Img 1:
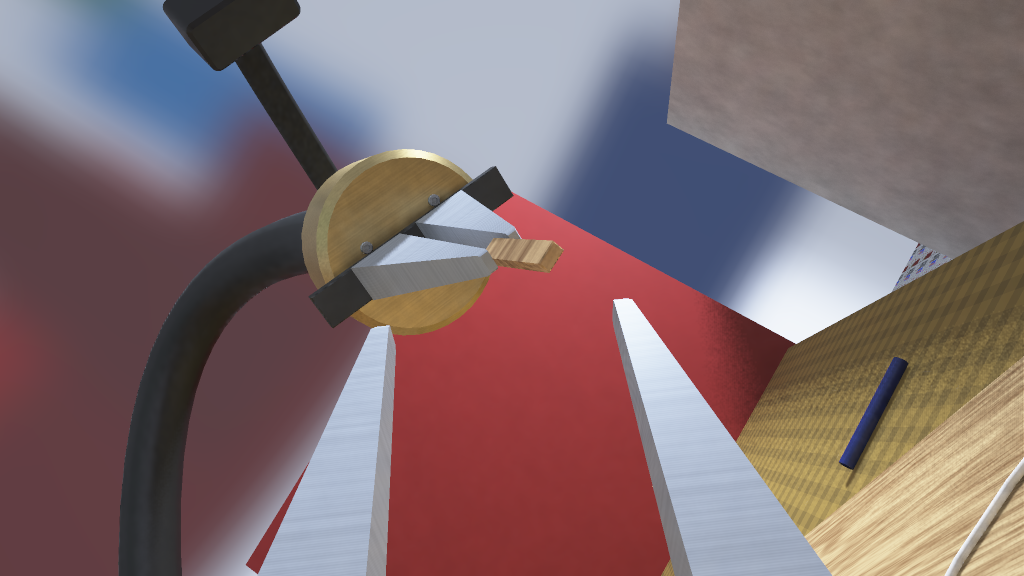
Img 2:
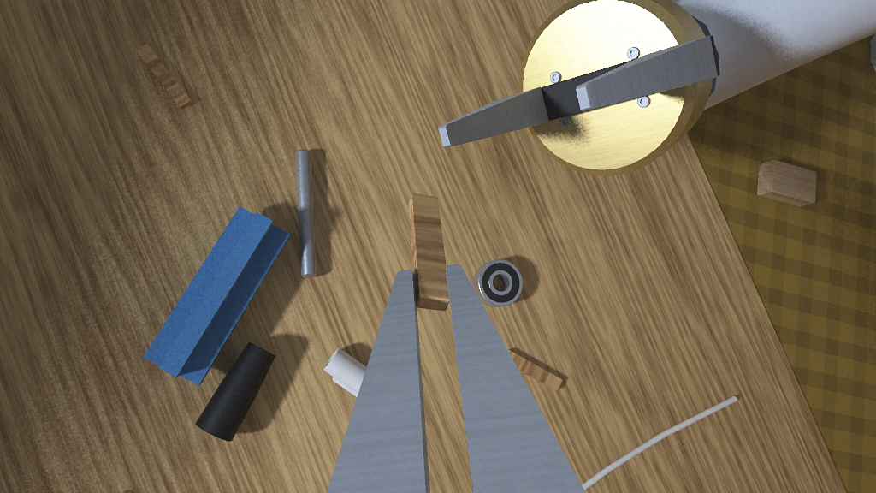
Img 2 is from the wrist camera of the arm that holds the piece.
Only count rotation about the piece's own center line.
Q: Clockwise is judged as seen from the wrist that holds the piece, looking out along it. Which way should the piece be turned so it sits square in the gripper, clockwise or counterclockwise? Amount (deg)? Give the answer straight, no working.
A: 20 degrees counterclockwise
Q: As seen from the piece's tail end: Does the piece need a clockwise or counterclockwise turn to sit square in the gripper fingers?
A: Counterclockwise
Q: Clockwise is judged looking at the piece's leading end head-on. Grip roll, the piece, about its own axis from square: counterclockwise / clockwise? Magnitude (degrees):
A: 20 degrees counterclockwise
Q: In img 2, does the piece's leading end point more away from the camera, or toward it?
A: Away
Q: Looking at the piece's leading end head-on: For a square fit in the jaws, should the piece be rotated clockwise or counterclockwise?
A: Clockwise
